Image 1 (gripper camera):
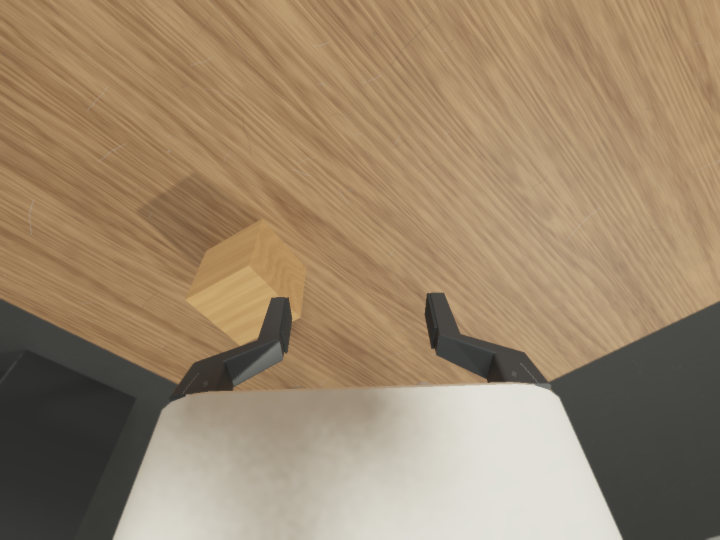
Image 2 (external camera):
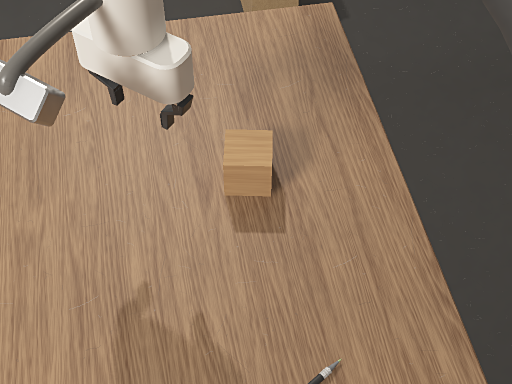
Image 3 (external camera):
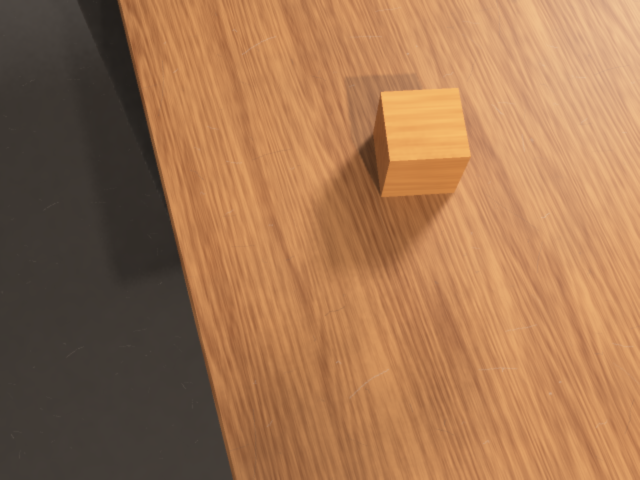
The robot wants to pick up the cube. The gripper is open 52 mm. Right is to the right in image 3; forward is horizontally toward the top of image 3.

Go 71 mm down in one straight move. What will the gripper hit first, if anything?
Nothing
